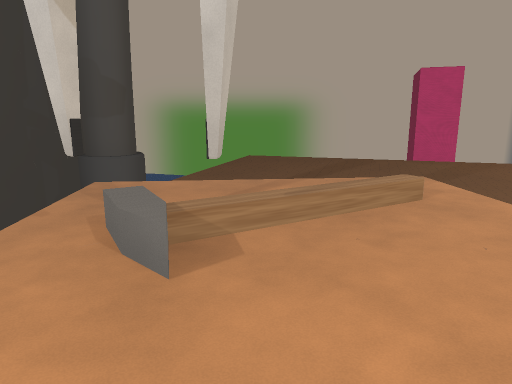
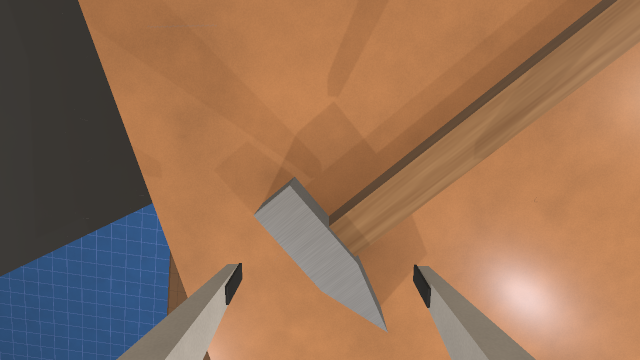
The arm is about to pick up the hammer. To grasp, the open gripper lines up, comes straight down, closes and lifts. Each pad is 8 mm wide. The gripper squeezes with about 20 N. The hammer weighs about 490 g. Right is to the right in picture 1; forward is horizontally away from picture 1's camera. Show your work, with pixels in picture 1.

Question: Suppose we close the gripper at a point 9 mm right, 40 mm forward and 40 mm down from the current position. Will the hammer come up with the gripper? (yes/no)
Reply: Open fingertips: (123, 204) and (230, 209)
Their height above the table: 11 mm
Way in: a finger hits the hammer at (229, 198).
Answer: no
